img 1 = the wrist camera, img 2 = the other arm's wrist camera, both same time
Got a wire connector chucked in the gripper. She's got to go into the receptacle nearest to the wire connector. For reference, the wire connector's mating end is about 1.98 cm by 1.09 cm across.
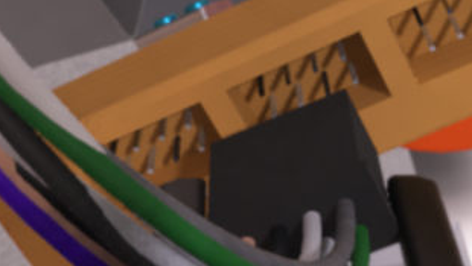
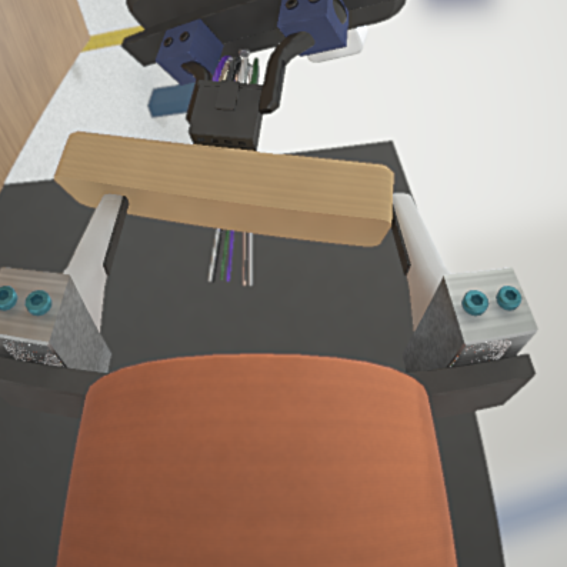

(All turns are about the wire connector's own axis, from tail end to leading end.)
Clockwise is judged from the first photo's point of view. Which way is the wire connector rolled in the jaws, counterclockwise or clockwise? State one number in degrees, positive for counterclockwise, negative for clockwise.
+25

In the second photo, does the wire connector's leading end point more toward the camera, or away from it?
toward
